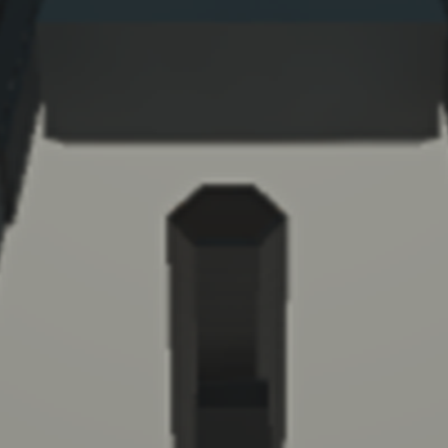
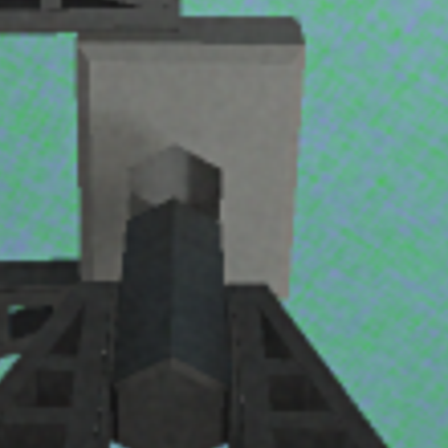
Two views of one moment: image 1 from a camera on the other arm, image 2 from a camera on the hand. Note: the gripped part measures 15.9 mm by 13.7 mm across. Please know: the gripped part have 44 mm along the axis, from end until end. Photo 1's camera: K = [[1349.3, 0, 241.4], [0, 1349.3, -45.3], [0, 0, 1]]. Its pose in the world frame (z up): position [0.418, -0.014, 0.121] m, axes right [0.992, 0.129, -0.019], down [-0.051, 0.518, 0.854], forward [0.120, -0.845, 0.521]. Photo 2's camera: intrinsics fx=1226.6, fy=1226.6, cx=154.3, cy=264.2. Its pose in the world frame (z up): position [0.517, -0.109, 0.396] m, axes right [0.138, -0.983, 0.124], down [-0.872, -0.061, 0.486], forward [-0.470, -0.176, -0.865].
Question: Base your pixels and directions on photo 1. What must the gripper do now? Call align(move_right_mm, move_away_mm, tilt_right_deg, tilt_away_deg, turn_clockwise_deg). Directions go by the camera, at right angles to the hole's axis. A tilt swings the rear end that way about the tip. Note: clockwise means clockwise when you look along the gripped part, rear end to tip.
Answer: align(0.0, 0.0, 0, 0, 0)
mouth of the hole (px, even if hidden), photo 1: [226, 90]
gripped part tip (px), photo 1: [227, 210]
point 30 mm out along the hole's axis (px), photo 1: [227, 291]
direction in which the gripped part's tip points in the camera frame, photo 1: [0.00, -0.92, -0.39]
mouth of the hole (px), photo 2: [174, 193]
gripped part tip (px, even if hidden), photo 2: [173, 243]
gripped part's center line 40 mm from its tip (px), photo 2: [170, 399]
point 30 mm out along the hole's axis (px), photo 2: [172, 285]
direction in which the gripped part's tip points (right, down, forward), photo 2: [0.02, -0.47, 0.88]
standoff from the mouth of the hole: 17.4 mm
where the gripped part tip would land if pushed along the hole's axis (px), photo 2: [174, 193]
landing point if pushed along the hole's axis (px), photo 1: [226, 90]
